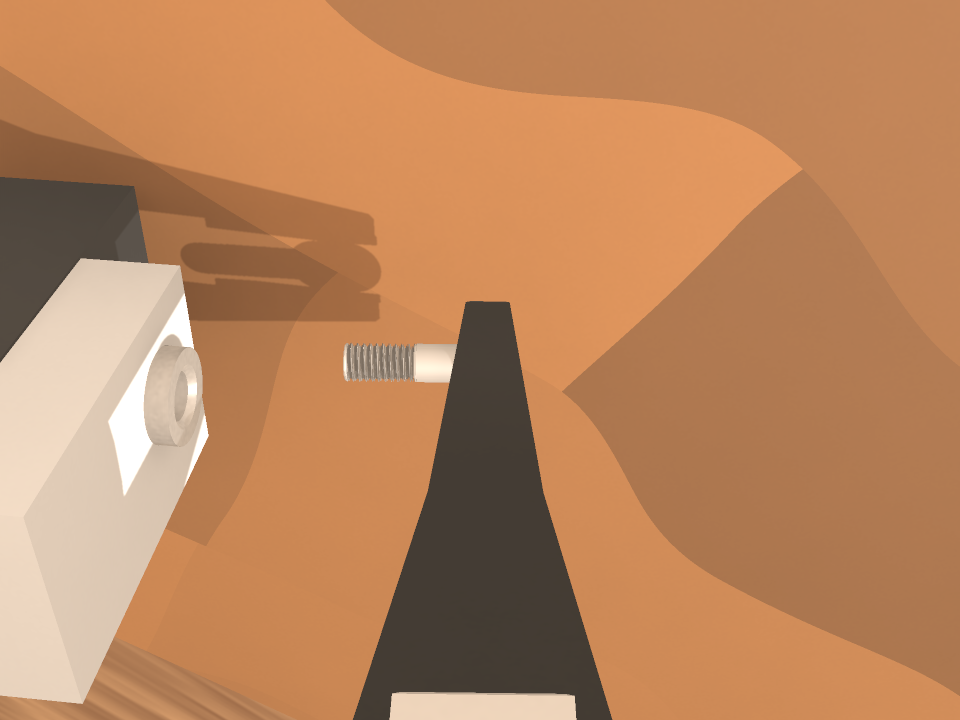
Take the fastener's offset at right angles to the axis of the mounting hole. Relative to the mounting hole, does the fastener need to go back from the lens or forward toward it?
Forward toward the lens, 9.3 mm.

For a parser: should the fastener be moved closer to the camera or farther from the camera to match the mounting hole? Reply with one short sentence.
It should be moved closer to the camera.

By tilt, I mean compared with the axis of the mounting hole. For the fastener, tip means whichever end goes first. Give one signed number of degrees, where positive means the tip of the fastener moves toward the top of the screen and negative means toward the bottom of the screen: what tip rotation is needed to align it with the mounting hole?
4

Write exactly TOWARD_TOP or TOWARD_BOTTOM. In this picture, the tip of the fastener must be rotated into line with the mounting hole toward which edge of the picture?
TOWARD_TOP

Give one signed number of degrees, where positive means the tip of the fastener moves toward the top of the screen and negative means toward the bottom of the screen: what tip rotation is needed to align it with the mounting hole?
4

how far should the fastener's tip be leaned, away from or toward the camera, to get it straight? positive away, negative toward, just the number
+4°

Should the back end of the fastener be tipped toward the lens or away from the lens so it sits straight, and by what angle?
Toward the lens, 4°

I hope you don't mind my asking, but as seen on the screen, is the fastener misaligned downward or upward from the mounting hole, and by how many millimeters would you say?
Upward, 7.0 mm

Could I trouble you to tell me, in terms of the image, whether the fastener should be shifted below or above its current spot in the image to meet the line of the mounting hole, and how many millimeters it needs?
Below, 7.0 mm
